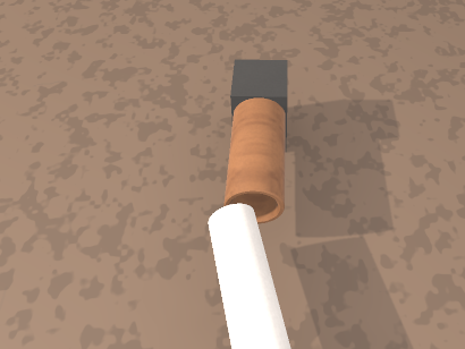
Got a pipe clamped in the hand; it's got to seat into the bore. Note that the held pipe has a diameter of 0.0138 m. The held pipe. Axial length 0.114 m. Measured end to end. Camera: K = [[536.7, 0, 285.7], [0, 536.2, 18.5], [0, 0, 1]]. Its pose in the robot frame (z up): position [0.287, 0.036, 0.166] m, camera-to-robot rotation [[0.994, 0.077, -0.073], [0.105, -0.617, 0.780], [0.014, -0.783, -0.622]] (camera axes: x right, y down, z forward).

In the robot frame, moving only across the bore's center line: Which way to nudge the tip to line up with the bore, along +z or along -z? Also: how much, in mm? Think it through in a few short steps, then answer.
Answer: Move right ≈ 6.5 mm, along [0.99, 0.10, -0.08]
Move farther from the camera ≈ 0.1 mm, along [-0.08, -0.01, -1.00]
z: 6.5 × -0.08 + 0.1 × -1.0 = -0.6 mm
So: 0.6 mm -z
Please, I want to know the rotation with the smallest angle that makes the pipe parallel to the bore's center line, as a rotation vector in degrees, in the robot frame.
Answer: [1, 0, -16]
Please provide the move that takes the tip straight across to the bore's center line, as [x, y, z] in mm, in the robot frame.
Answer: [6.4, 0.7, -0.6]
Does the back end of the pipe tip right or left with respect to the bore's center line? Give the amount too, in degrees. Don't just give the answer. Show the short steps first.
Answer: Tip at (231, 218)
30 mm back along its center line: (255, 321)
If it were straight, that would be at (221, 327)
The difference has a component of 33.1 px right
At about 3.97 px/mm, that's 33.1 / 3.97 = 8.3 mm
Its back end leans asin(8.3 / 30) = 16° that way, so its tip points left
So: 16° right
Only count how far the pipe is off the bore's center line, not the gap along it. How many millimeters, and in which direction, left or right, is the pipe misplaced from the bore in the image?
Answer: 6.5 mm, left
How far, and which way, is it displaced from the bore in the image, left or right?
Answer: 6.5 mm left
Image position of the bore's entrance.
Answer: (254, 208)
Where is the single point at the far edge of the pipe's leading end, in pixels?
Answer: (231, 231)
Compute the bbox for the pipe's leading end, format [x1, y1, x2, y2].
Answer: [208, 203, 254, 232]
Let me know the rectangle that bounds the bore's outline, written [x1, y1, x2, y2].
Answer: [230, 194, 277, 220]
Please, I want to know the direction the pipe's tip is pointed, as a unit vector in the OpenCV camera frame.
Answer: [-0.28, -0.59, 0.76]
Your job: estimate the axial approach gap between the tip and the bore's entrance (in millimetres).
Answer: 3.8
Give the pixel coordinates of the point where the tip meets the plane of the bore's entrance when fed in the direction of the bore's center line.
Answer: (232, 206)
